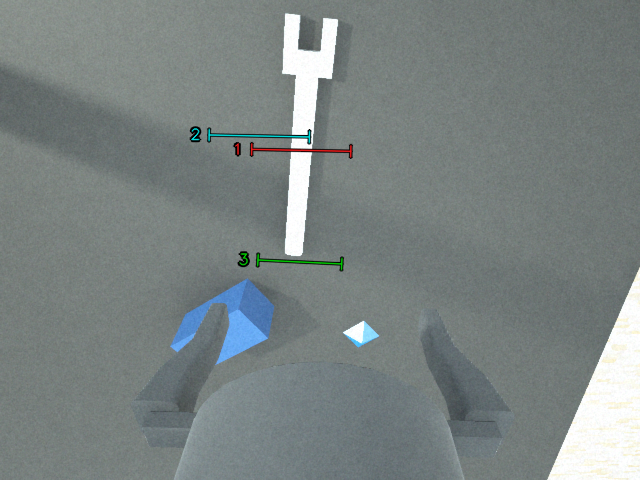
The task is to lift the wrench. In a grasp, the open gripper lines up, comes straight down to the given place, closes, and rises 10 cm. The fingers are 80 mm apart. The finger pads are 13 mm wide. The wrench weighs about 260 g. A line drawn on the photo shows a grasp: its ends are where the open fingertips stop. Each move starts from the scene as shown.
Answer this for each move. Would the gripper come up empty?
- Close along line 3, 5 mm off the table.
Yes
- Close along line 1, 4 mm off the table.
No
